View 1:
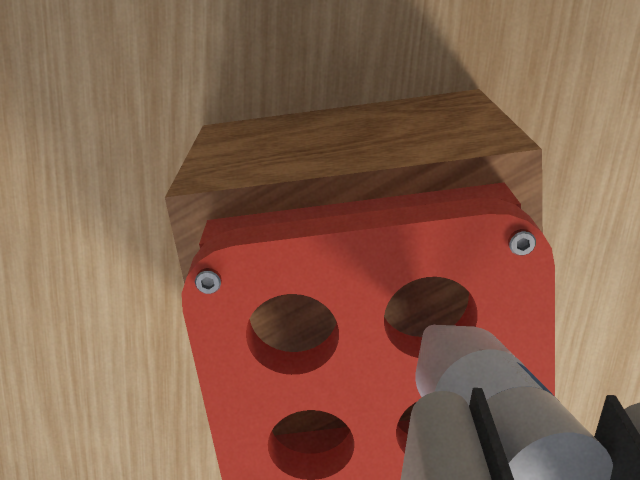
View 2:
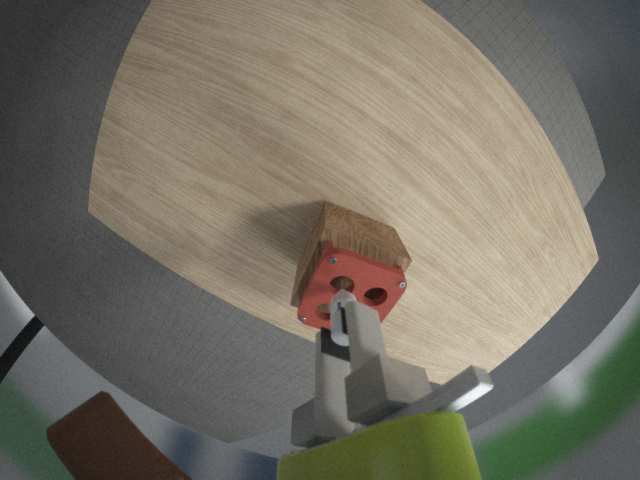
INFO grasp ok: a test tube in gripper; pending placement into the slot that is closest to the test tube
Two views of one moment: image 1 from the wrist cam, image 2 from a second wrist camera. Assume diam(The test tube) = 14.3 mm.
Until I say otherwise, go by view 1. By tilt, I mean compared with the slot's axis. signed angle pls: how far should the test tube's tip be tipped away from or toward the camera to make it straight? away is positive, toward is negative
-3°
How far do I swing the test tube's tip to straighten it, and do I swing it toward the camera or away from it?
3°, toward the camera
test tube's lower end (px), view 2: x=342, y=291
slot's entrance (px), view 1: x=430, y=318
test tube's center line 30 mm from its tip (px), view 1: x=510, y=432
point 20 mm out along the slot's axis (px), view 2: x=343, y=308
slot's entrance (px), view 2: x=341, y=286
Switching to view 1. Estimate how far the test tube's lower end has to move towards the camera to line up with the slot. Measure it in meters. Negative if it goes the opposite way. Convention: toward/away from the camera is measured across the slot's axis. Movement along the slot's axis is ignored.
0.000
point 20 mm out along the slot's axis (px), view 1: x=451, y=386
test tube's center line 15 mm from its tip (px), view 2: x=343, y=304
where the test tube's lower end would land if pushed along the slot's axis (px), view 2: x=342, y=287
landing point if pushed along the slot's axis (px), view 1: x=429, y=321
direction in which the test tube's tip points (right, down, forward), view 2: [0.03, -0.28, 0.96]
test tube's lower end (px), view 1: x=433, y=334
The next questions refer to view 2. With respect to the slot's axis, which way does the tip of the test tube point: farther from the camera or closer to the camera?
farther
